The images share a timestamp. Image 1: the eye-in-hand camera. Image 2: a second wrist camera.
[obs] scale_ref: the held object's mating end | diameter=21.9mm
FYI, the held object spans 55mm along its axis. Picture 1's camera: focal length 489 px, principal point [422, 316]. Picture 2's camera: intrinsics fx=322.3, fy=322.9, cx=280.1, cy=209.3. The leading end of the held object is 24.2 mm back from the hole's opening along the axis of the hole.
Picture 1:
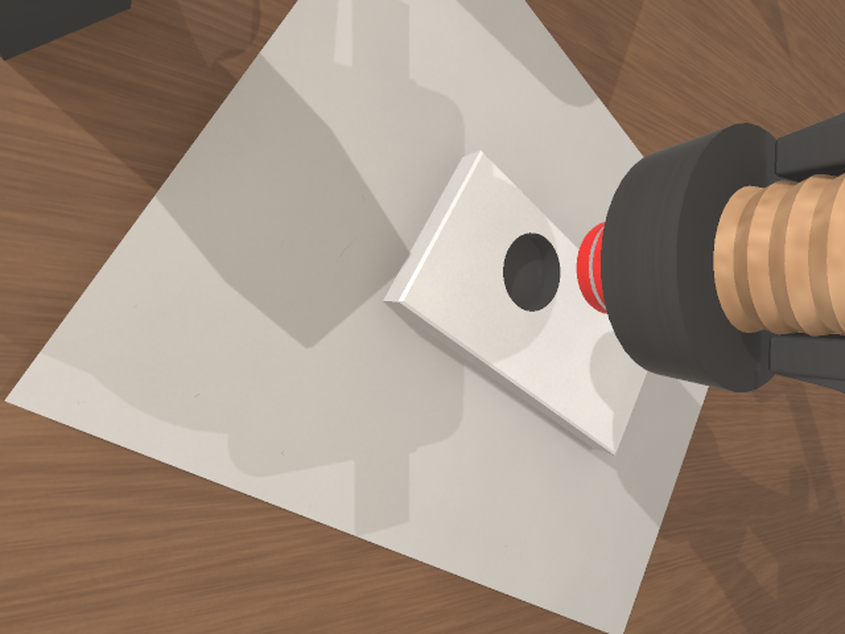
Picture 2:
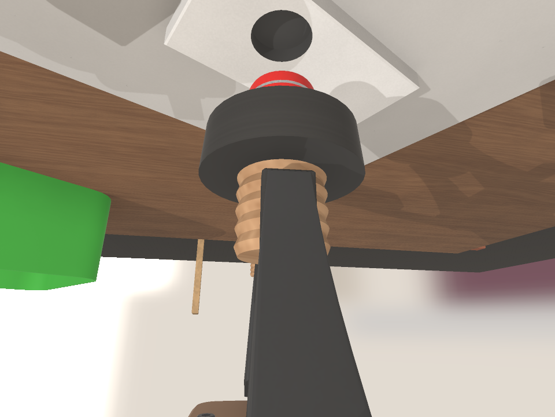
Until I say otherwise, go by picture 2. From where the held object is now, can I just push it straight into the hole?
Yes. It's lined up and straight, so guide it straight in.

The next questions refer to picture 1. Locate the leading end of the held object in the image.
[606, 268]

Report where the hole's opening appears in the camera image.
[532, 272]

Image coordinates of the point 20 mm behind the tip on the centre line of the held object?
[689, 263]

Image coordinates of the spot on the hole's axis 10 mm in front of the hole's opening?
[560, 270]

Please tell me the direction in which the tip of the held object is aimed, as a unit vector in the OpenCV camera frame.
[-0.53, -0.04, 0.85]

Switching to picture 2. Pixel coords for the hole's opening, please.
[281, 38]

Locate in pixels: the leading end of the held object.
[281, 93]

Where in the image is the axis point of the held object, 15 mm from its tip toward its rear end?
[281, 132]

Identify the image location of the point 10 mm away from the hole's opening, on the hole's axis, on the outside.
[281, 60]

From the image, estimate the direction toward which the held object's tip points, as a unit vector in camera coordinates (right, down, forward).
[0.00, -0.94, 0.34]

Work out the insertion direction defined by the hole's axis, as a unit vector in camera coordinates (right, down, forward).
[0.00, -0.94, 0.34]

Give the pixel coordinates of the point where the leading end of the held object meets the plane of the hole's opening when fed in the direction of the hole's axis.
[281, 38]

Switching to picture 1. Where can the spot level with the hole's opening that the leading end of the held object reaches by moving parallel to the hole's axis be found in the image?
[532, 272]
